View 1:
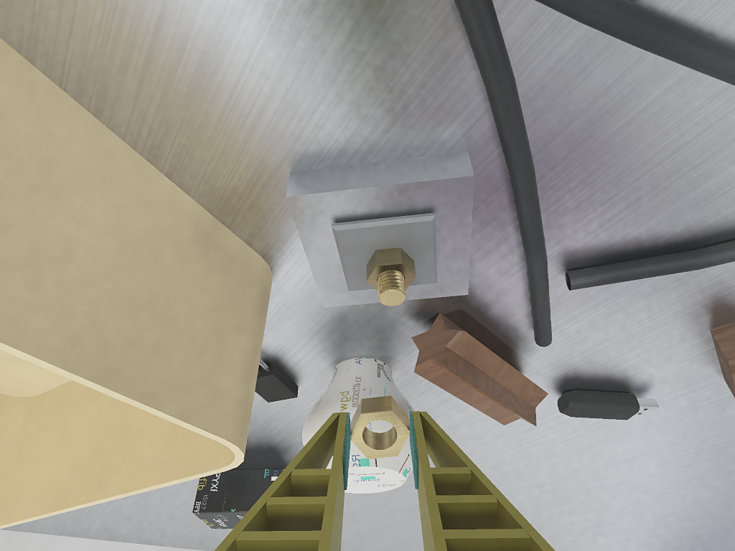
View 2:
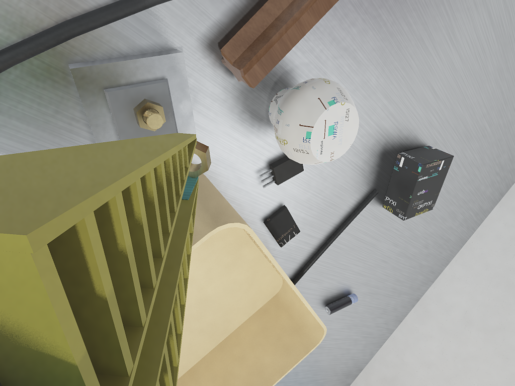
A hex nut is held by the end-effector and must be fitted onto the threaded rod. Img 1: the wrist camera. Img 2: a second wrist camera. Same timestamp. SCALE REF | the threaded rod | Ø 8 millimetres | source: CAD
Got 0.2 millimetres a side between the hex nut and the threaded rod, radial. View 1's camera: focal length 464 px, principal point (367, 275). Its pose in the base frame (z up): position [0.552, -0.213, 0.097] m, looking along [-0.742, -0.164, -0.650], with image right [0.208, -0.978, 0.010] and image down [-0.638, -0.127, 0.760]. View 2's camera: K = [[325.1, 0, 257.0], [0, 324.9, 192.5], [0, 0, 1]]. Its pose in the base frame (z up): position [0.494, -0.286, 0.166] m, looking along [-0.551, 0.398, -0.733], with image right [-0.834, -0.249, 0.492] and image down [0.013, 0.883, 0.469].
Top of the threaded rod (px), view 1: (392, 298)
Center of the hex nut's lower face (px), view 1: (379, 418)
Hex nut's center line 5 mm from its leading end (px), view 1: (379, 430)
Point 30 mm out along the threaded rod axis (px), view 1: (397, 395)
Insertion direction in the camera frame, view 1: [-0.01, -0.76, 0.65]
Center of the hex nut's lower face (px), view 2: (194, 155)
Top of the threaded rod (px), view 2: (155, 121)
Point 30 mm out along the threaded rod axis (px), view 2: (174, 144)
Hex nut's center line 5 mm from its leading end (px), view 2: (192, 160)
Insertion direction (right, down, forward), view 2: [-0.49, -0.47, 0.73]
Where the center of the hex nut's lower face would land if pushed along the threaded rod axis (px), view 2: (171, 129)
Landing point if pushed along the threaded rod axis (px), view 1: (376, 313)

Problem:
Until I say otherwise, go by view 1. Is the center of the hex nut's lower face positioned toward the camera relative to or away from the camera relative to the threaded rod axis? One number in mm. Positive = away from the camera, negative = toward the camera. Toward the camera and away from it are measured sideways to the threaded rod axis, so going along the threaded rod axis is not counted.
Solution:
7

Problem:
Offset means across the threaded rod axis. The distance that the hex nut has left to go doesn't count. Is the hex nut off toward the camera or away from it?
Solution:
away

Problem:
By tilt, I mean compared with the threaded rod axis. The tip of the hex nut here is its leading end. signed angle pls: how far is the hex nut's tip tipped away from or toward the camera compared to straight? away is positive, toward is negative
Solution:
+33°

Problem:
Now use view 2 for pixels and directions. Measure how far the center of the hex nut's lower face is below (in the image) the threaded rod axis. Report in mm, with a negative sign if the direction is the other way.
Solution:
5

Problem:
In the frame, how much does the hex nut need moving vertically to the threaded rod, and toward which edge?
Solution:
5 mm, toward the top edge

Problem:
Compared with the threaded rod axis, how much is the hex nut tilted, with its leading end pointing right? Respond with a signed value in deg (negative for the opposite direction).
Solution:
33
